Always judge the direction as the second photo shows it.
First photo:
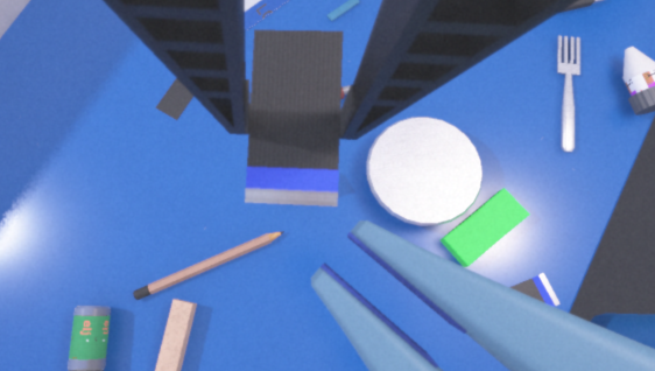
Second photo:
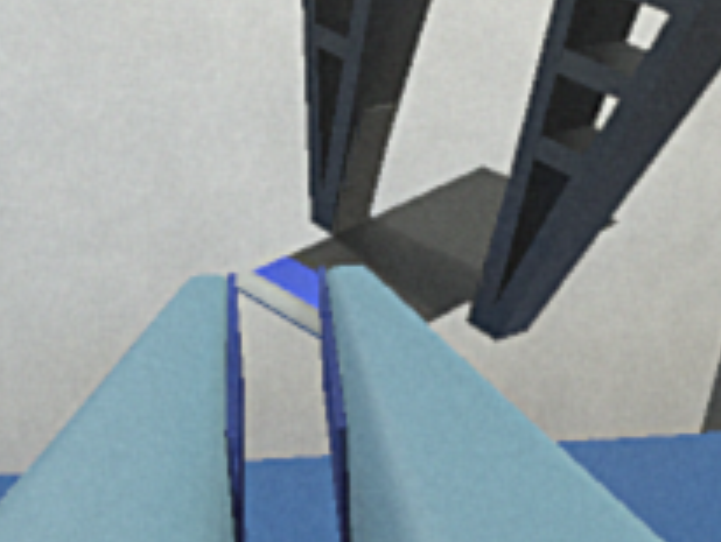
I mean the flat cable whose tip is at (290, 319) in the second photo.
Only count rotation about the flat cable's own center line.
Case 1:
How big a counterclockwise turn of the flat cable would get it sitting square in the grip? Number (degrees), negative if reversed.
-6
